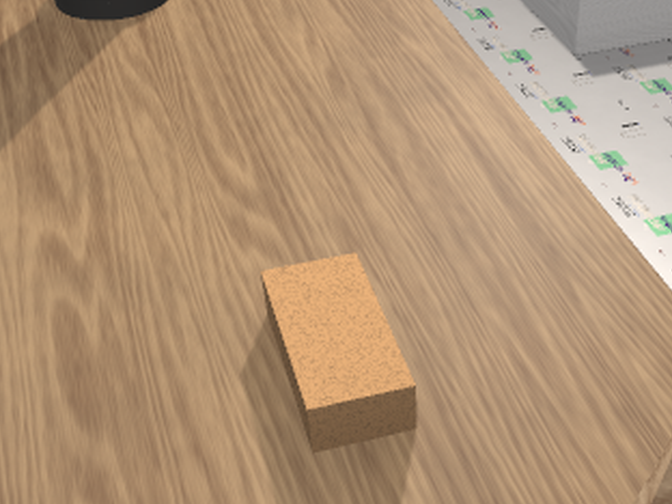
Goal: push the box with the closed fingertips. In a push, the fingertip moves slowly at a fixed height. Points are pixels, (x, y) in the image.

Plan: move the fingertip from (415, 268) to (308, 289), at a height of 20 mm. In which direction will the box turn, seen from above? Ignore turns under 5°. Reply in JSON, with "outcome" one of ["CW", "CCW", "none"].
{"outcome": "CCW"}
